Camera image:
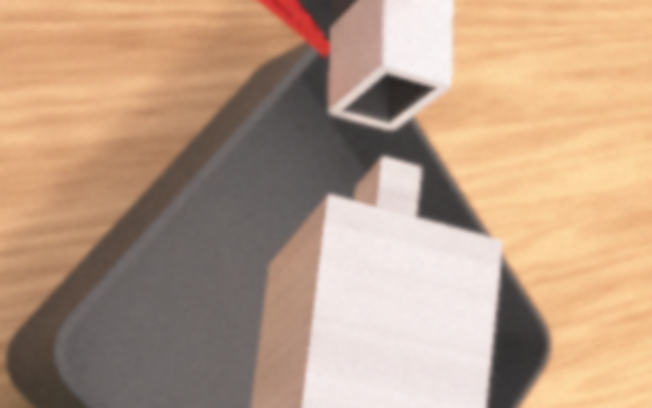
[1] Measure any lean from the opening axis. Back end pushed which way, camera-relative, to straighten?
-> Away from the camera.
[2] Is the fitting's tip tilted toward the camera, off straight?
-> No.
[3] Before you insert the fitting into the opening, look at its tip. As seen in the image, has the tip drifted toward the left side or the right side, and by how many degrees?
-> The right side, 5.1 degrees
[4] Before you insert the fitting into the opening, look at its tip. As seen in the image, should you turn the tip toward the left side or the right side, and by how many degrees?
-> The left side, 5.1 degrees
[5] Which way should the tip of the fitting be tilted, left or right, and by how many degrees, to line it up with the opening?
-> Left, 5.1 degrees
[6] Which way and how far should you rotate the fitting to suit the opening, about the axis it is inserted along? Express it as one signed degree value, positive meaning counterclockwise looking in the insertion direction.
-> -9.0°
